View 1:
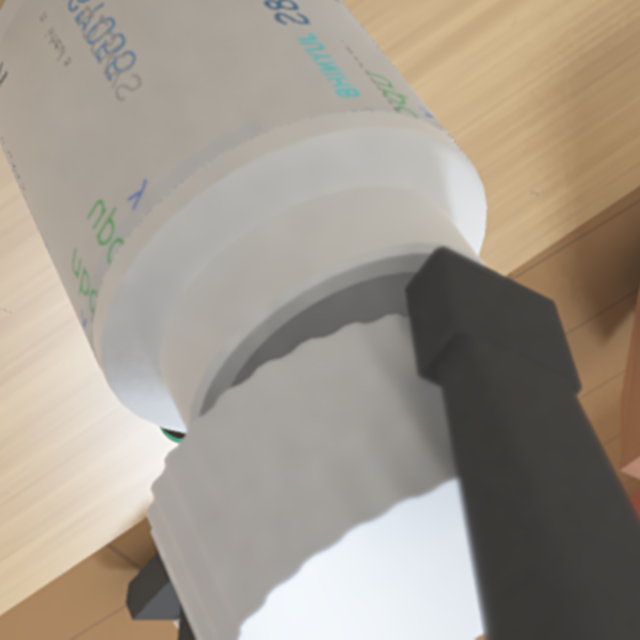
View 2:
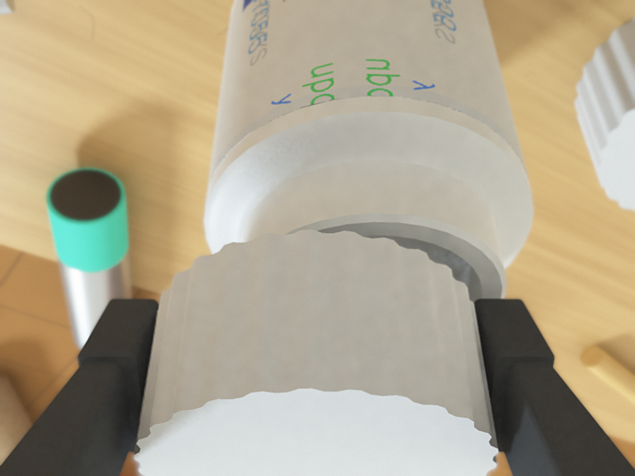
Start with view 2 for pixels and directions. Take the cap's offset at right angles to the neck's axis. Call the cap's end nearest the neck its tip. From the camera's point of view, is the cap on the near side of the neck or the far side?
The near side.
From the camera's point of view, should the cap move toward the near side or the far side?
Toward the far side.
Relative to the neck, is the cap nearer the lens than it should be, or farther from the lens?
Nearer
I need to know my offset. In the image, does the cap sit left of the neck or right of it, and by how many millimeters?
Left of it, 8.2 mm
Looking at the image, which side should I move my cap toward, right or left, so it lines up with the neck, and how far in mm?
Right, 8.2 mm
